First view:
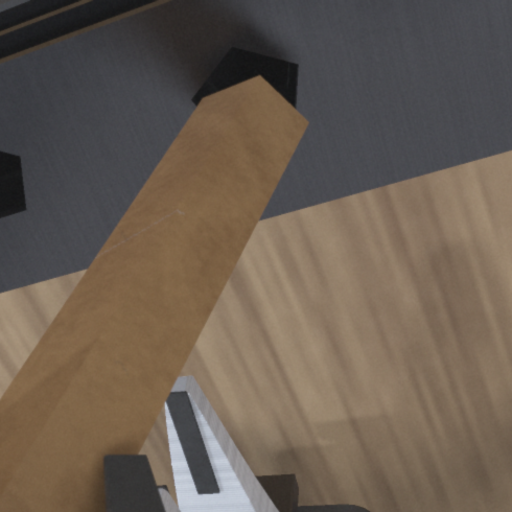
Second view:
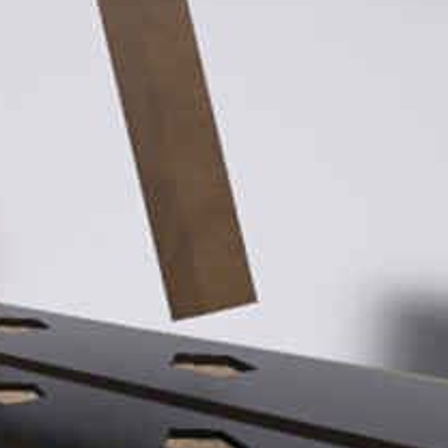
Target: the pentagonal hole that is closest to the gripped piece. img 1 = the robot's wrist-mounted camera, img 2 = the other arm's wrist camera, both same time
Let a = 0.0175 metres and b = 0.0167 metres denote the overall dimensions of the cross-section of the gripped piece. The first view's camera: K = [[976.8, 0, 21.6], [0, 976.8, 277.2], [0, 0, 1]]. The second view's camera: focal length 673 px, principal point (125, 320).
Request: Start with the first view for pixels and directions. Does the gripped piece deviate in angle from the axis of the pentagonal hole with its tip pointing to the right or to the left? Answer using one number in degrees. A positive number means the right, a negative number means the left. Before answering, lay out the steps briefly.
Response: Tip at (252, 125)
50 mm back along its center line: (136, 323)
If it were straight, that would be at (269, 304)
The difference has a component of 136.8 px to the left
At about 8.09 px/mm, that's 136.8 / 8.09 = 16.9 mm
Its back end leans asin(16.9 / 50) = 20° that way, so its tip points to the right
So: 20

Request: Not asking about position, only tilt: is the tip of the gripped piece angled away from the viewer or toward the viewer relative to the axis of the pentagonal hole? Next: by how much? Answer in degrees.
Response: 4 deg toward

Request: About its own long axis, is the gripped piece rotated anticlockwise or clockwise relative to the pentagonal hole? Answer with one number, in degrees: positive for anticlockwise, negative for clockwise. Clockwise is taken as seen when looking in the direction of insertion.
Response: -24
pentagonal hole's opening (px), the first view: (249, 97)
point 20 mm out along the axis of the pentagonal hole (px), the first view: (254, 151)
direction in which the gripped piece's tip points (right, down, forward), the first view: [0.45, -0.62, 0.64]
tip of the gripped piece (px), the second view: (216, 311)
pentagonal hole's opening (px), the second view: (211, 363)
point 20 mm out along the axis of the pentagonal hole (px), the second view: (221, 264)
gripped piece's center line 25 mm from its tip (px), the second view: (188, 188)
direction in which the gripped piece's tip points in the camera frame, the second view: [0.23, 0.97, 0.00]
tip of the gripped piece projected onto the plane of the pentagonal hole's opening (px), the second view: (211, 363)
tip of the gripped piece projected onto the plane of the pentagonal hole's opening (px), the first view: (250, 98)

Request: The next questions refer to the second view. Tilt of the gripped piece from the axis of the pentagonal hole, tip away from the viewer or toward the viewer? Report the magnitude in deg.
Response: 8 deg toward

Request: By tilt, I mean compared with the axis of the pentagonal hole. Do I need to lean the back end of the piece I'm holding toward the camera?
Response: Yes.
